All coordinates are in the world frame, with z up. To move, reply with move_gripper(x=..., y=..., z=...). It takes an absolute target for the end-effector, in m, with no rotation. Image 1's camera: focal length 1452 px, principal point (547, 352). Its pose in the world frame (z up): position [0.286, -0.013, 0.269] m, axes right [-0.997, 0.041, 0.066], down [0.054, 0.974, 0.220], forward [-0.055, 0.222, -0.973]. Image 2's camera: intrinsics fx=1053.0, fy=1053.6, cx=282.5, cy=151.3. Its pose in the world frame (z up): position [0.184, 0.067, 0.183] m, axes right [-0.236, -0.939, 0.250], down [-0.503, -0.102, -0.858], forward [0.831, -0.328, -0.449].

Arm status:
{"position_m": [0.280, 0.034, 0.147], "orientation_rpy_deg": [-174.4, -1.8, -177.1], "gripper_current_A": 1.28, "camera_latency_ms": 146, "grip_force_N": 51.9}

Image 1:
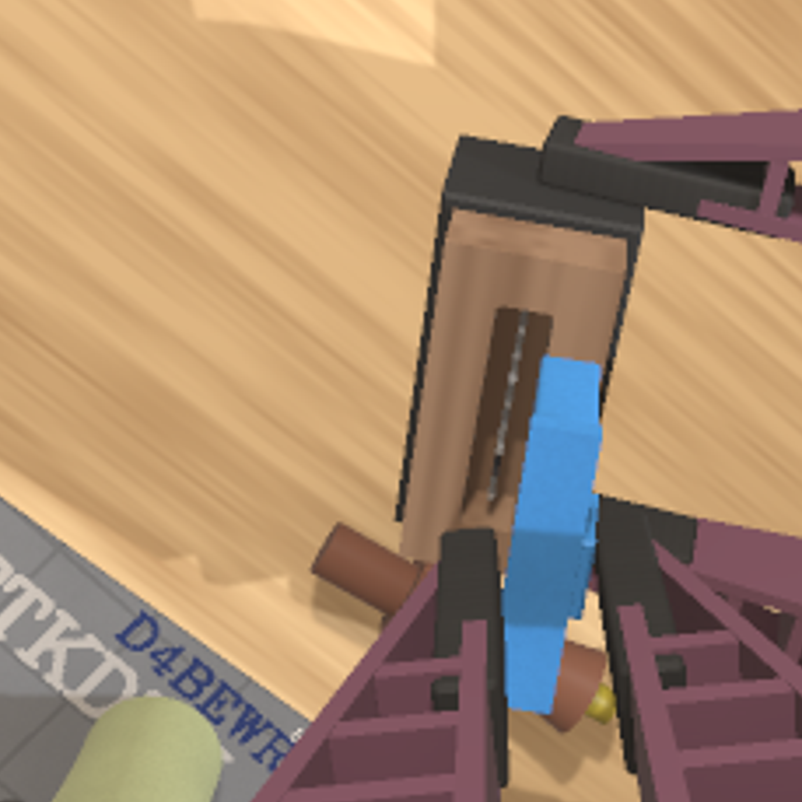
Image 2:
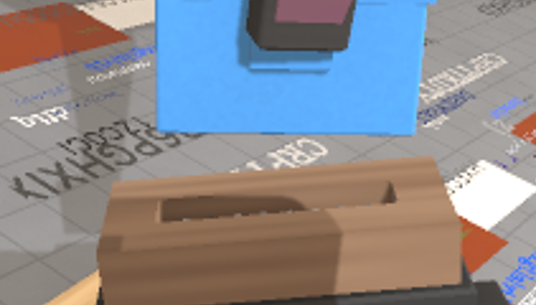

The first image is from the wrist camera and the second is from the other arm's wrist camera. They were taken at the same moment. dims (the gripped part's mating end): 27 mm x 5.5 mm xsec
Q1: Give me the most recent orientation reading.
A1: [-174.4, -1.8, -177.1]
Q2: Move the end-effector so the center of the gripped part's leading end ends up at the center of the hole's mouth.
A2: move_gripper(x=0.284, y=0.031, z=0.135)
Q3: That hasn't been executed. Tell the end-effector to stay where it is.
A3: move_gripper(x=0.280, y=0.034, z=0.147)
